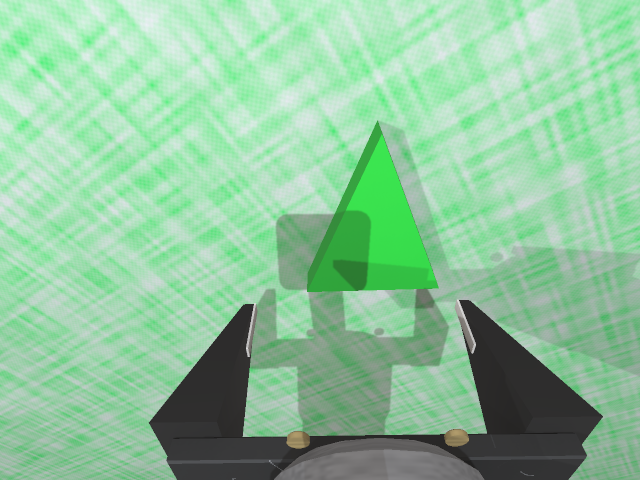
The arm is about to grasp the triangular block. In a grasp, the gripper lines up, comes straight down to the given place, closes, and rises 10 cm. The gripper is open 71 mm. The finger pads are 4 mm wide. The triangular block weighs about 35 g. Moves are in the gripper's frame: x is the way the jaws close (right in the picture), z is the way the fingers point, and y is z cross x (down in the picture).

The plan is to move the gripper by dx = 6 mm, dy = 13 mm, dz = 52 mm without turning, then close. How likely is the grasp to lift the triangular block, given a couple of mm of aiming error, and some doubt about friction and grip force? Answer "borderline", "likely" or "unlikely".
likely

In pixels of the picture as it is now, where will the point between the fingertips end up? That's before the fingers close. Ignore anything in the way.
(360, 244)

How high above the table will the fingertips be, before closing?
6 mm
